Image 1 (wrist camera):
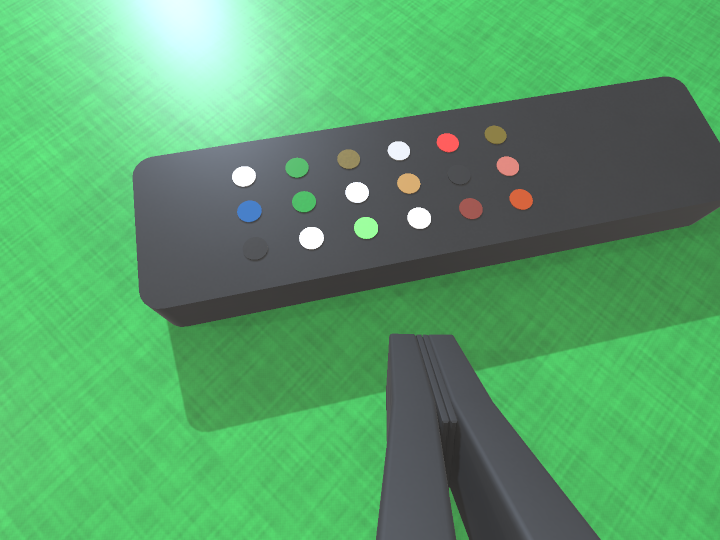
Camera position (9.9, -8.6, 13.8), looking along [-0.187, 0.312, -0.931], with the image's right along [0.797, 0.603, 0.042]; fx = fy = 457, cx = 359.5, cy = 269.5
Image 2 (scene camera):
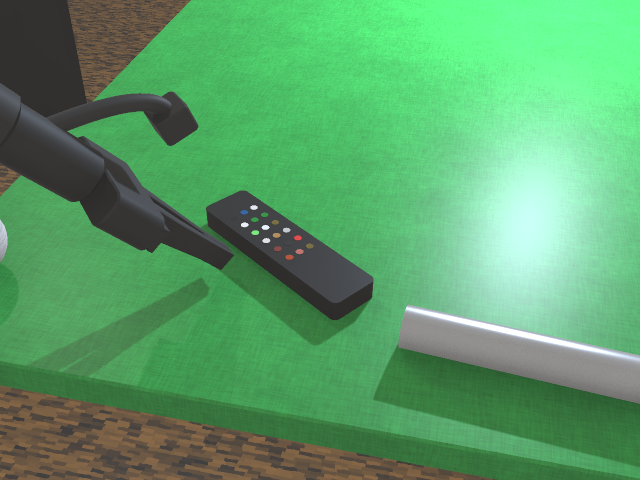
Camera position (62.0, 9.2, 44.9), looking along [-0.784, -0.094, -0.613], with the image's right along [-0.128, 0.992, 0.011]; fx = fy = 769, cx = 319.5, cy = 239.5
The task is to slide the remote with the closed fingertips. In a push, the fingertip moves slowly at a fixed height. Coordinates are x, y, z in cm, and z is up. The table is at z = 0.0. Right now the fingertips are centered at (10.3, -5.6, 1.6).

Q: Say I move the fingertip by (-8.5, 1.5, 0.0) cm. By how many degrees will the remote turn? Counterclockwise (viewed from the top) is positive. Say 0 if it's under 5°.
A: -26

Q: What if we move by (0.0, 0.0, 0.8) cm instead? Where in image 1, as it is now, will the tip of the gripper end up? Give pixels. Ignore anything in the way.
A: (423, 360)

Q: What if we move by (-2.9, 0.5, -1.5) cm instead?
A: (344, 302)

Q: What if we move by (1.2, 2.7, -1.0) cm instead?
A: (498, 322)

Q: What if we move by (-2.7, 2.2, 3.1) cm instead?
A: (398, 195)

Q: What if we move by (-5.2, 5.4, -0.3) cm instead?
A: (379, 140)
